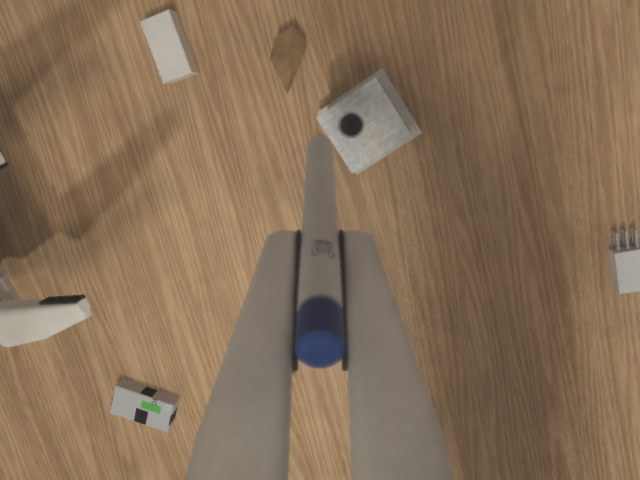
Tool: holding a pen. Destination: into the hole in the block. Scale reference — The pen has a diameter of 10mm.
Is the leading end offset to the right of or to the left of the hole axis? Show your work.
Leading end at (320, 132), hole at (350, 124)
Gap along the axis ≈ 59.4 mm
Pushed straight in, it lands at (337, 125)
Its miss has a component of 13.5 px to the left
Scale that way ≈ 1.97 px/mm
Offset = 13.5 / 1.97 = 6.9 mm
Answer: Left

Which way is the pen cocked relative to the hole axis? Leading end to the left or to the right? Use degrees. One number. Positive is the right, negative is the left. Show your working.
Leading end at (320, 132)
50 mm back along its center line: (320, 185)
If it were straight, that would be at (296, 142)
The difference has a component of 22.0 px to the right
At about 3.1 px/mm, that's 22.0 / 3.1 = 7.1 mm
Its tail end leans asin(7.1 / 50) = 8° that way, so its leading end points to the left
Answer: -8

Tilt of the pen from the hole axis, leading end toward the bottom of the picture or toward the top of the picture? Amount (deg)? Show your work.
Leading end at (320, 132)
50 mm back along its center line: (320, 185)
If it were straight, that would be at (296, 142)
The difference has a component of 43.4 px toward the bottom of the picture
At about 3.15 px/mm, that's 43.4 / 3.15 = 13.8 mm
Its tail end leans asin(13.8 / 50) = 16° that way, so its leading end points toward the top of the picture
Answer: 16° up
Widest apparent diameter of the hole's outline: 22 px
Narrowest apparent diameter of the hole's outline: 22 px
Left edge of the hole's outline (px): (339, 124)
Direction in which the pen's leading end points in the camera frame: [0.00, -0.51, 0.86]
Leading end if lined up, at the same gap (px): (336, 131)
